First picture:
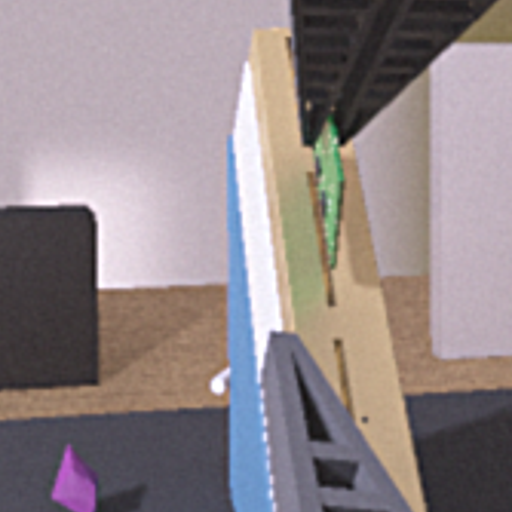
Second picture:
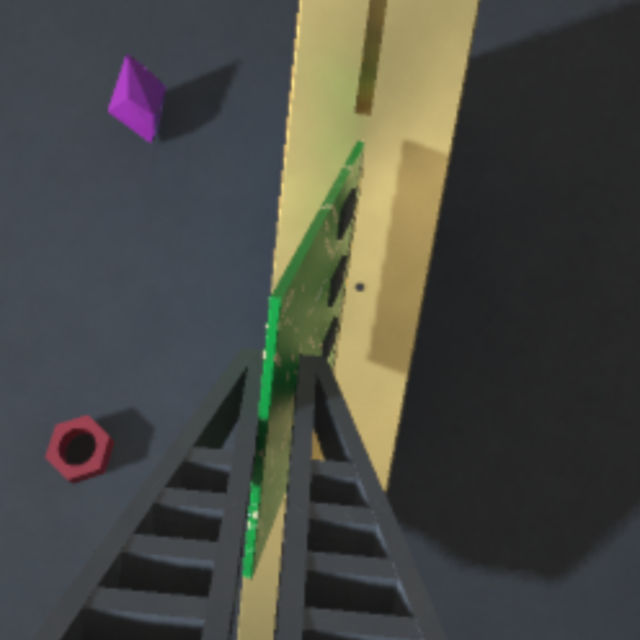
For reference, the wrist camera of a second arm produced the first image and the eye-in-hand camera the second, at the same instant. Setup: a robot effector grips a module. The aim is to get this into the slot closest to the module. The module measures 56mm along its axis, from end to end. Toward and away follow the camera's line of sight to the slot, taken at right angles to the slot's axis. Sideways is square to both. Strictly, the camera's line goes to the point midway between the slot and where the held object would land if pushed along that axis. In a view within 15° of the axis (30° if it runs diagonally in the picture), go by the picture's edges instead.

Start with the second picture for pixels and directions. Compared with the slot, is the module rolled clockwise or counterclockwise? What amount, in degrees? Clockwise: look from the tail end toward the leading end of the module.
0°
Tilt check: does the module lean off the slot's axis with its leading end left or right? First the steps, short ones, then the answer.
Leading end at [344, 262]
50 mm back along its center line: [272, 422]
If it were straight, that would be at [318, 432]
The difference has a component of 46.5 px left
At about 6.62 px/mm, that's 46.5 / 6.62 = 7.0 mm
Its tail end leans asin(7.0 / 50) = 8° that way, so its leading end points right
Answer: right
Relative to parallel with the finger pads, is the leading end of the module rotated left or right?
right
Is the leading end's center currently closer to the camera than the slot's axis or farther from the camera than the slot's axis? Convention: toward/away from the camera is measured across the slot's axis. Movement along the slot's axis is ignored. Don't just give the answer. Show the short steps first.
The second picture: leading end at [344, 262], slot at [339, 283]
The first picture: leading end at [322, 202], slot at [321, 236]
Let g be the gap along the axis, d the offset away from the second picture's camera, and s the offset to the right in the second picture
s ≈ 0.5 mm
In the second picture it looks -4.4 mm out along the axis: 0.54 g + 0.84 d = -4.4
In the first picture it looks 11.5 mm out along the axis: 0.52 g - 0.78 d + 0.34 s = 11.5
Solving: g = 7.1 mm, d = -9.8 mm
Answer: closer
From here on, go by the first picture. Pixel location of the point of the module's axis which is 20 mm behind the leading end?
[324, 171]
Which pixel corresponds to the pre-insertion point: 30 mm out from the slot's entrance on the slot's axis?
[337, 191]
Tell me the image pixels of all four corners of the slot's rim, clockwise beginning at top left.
[306, 171], [315, 171], [337, 307], [327, 307]
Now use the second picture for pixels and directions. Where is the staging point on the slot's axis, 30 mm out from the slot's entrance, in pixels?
[325, 371]
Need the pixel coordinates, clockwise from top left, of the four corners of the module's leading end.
[357, 143], [365, 144], [333, 366], [326, 364]
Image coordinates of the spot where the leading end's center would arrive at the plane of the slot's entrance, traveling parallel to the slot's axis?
[347, 244]
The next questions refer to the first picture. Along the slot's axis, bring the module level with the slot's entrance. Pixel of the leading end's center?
[319, 212]
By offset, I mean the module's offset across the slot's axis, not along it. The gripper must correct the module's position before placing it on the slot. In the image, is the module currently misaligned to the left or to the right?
To the left
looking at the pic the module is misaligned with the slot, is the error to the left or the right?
to the left
